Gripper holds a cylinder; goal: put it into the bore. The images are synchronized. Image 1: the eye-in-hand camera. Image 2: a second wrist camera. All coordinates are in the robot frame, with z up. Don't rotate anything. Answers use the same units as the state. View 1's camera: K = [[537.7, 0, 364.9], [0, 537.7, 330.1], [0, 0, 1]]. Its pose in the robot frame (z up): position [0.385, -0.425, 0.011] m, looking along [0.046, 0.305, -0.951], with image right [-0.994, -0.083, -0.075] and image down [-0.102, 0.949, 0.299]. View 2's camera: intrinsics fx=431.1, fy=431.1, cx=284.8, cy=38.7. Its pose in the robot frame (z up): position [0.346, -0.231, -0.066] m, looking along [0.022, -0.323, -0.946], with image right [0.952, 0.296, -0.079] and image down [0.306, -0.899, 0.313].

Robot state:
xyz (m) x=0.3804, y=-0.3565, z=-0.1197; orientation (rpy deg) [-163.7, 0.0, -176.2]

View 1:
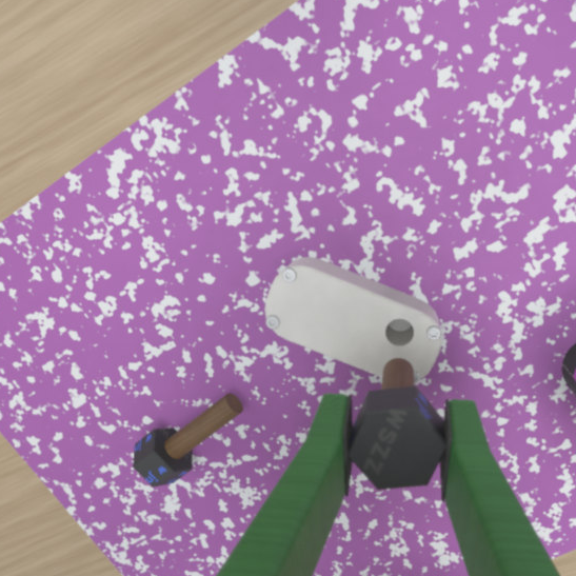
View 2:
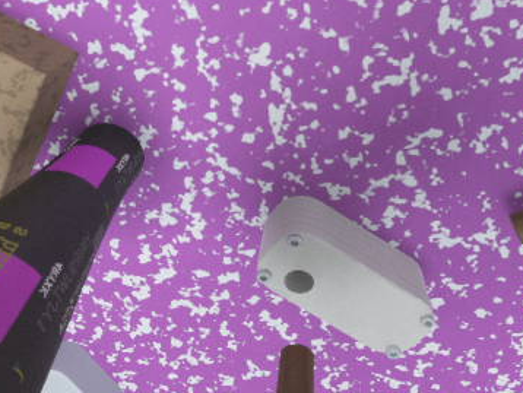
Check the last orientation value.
[-163.7, 0.0, -176.2]
